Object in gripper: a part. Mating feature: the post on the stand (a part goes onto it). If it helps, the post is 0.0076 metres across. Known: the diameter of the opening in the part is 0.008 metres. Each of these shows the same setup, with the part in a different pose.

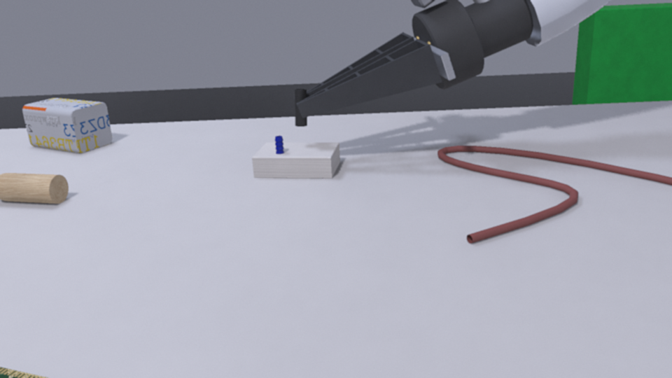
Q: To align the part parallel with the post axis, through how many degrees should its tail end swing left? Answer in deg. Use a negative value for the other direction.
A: 3
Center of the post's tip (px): (278, 136)

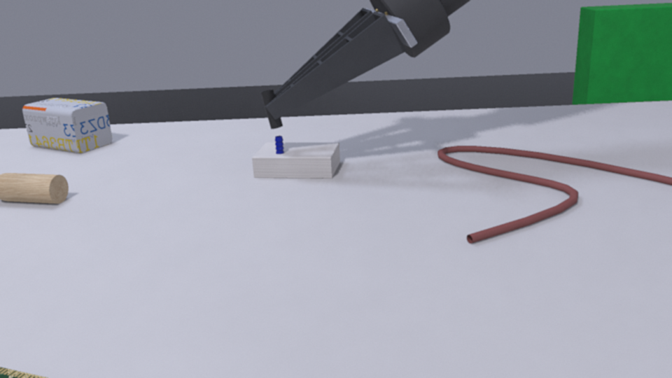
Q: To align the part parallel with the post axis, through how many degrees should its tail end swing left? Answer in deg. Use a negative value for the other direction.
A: -11
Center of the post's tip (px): (278, 136)
